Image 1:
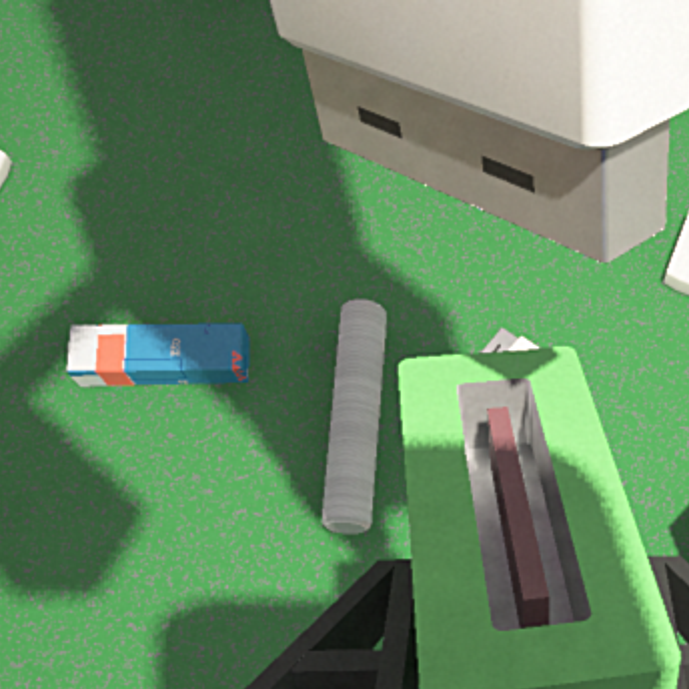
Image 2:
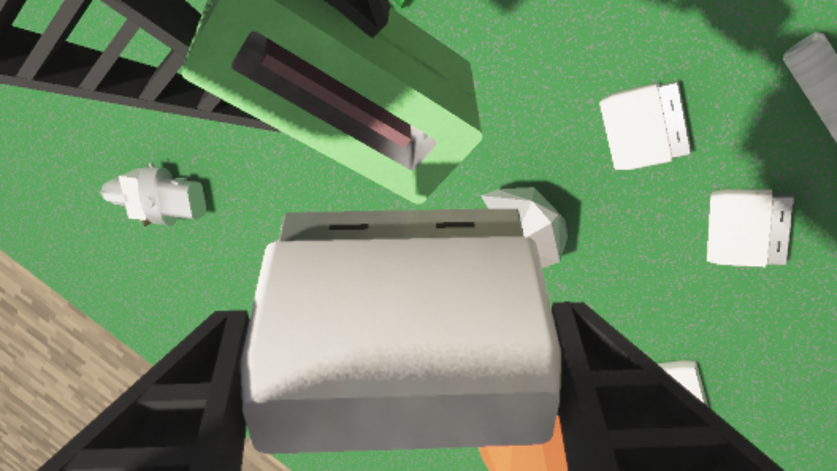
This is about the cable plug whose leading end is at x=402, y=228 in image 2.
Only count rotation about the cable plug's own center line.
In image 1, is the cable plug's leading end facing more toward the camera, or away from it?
Away
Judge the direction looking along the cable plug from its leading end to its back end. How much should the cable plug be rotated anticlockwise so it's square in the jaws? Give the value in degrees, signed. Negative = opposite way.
+0.8
